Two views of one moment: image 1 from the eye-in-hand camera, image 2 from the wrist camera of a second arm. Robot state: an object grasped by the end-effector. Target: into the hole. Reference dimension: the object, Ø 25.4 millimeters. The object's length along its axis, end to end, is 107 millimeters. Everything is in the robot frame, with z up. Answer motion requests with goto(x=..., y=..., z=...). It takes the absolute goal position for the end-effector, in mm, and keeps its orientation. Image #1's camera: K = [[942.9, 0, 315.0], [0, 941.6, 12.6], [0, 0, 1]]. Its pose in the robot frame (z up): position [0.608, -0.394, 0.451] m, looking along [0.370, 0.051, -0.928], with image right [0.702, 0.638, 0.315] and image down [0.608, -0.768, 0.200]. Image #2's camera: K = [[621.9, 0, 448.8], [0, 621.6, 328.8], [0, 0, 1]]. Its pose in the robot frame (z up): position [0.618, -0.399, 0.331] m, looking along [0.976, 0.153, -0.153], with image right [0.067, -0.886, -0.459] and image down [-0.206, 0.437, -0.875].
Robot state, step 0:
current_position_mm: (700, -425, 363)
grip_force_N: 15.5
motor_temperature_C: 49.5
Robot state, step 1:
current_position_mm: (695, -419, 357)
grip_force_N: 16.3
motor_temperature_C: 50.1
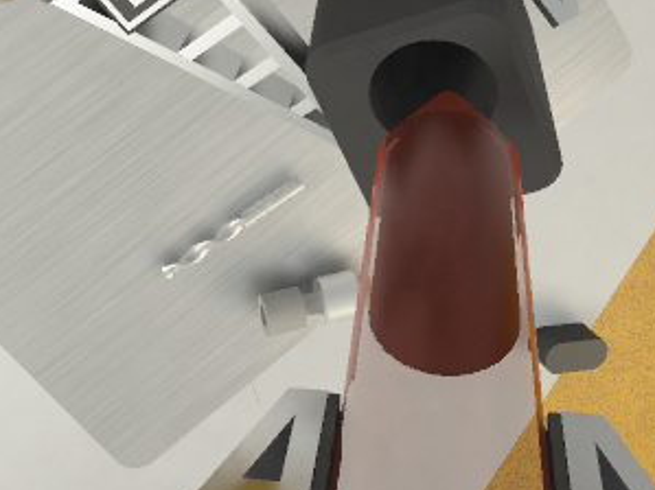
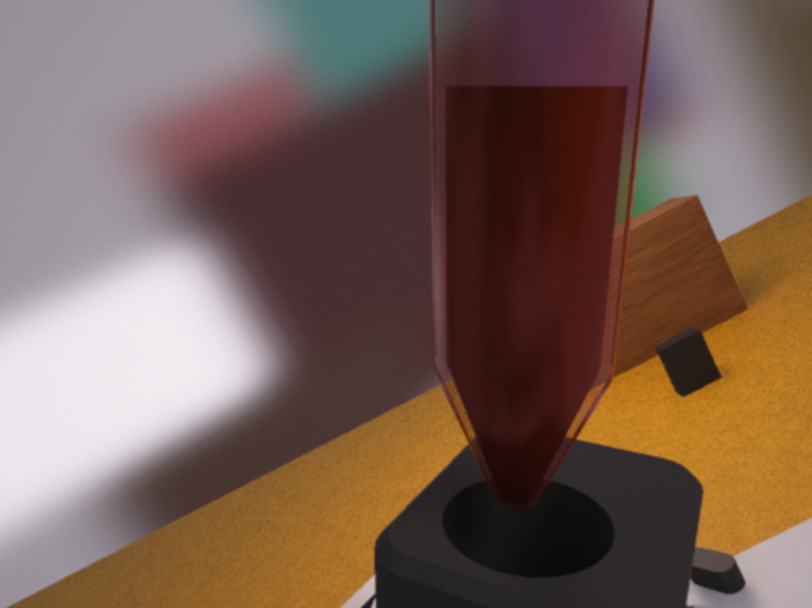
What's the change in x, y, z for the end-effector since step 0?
(-5, 6, -6)
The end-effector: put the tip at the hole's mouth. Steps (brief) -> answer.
Now at (695, -419, 357)
Move by (-3, 0, -3)
x: 695 - 3 = 692
y: -419 + 0 = -419
z: 357 - 3 = 354
Final answer: goto(x=692, y=-419, z=354)
